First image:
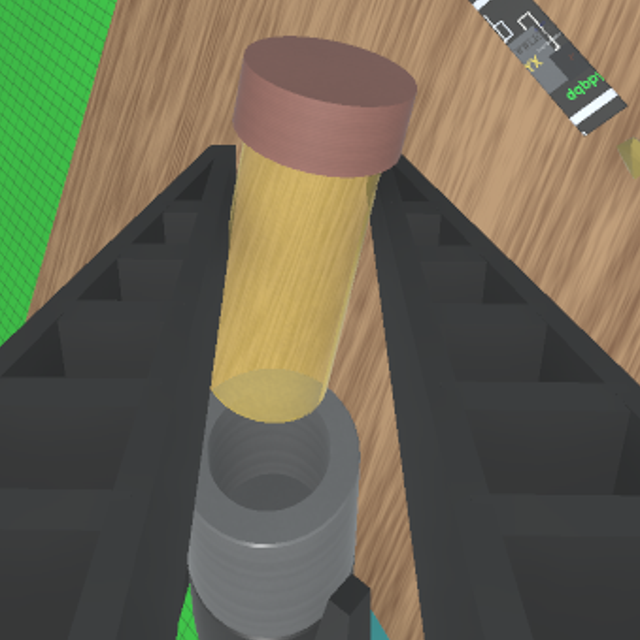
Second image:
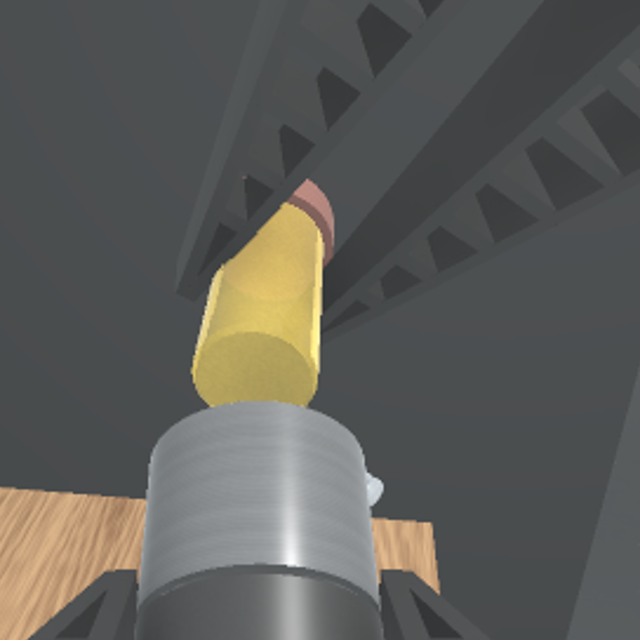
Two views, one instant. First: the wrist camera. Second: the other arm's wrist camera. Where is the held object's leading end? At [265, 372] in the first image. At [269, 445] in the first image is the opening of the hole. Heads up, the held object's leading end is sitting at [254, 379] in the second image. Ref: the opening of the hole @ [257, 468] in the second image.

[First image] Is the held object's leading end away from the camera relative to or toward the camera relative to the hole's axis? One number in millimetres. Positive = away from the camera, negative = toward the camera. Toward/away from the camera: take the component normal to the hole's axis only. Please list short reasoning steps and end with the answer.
The first image: tip at [265, 372], hole at [269, 445]
The second image: tip at [254, 379], hole at [257, 468]
Let g be the gap along the axis, d the offset away from the first image's camera, and s the offset to the right in the first image
s ≈ -0.3 mm
In the first image it looks 11.4 mm out along the axis: 0.57 g + 0.82 d = 11.4
In the second image it looks 16.0 mm out along the axis: 0.81 g - 0.45 d - 0.38 s = 16.0
Solving: g = 19.7 mm, d = 0.2 mm
=> 0.2
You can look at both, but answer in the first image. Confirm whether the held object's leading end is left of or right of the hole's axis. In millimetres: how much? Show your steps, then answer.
Tip at [265, 372], hole at [269, 445]
Gap along the axis ≈ 19.7 mm
Pushed straight in, it lands at [267, 444]
Its miss has a component of 1.8 px left
Scale that way ≈ 5.17 px/mm
Offset = 1.8 / 5.17 = 0.3 mm
=> left, 0.3 mm
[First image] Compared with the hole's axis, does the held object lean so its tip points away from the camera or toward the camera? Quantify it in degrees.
toward, 5°
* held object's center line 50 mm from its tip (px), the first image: [317, 128]
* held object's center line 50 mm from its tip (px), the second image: [272, 246]
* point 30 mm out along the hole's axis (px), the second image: [256, 339]
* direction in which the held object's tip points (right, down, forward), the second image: [-0.08, 0.64, -0.77]
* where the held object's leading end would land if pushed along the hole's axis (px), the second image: [254, 468]
